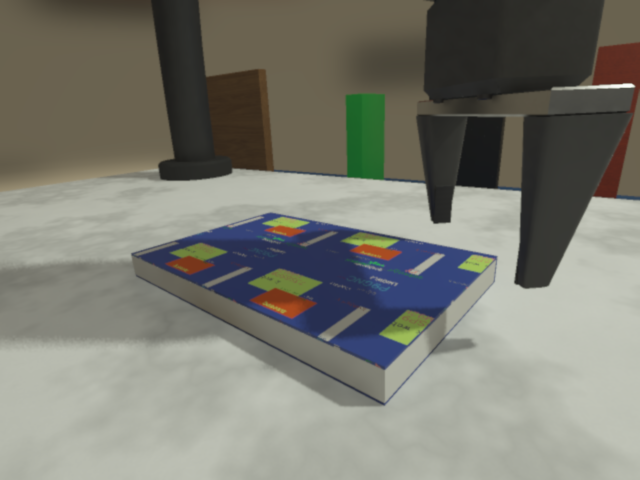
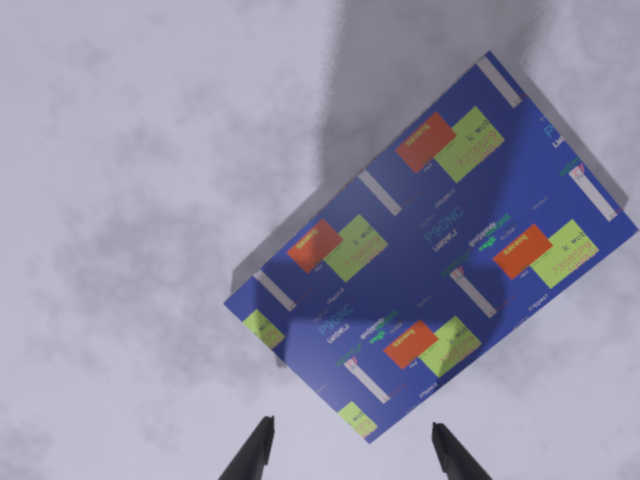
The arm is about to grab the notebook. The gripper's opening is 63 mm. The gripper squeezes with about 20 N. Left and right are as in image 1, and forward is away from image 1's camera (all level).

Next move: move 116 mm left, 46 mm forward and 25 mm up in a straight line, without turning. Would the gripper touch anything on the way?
No.
